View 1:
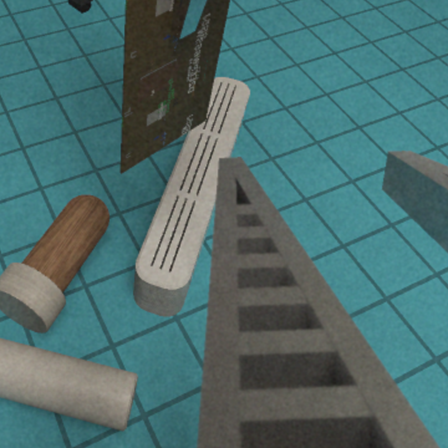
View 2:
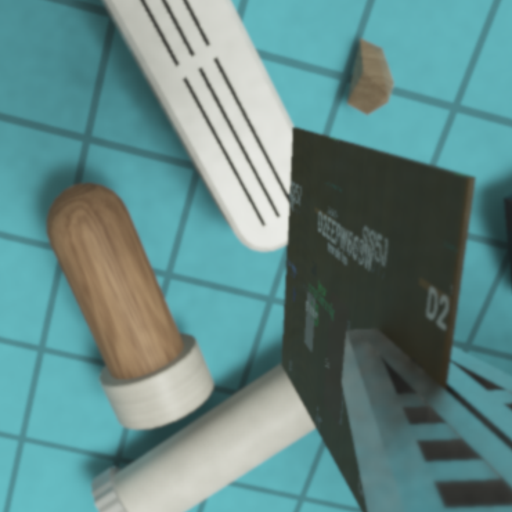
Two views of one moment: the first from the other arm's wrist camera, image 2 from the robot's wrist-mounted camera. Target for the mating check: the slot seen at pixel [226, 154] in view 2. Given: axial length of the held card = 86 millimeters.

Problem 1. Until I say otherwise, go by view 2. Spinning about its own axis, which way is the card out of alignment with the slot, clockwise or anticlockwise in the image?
It's out clockwise.
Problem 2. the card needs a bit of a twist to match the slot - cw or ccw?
ccw
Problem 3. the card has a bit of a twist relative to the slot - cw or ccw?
cw
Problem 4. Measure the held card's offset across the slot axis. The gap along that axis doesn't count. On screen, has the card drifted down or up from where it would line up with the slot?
Down
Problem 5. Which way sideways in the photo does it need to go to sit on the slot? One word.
left
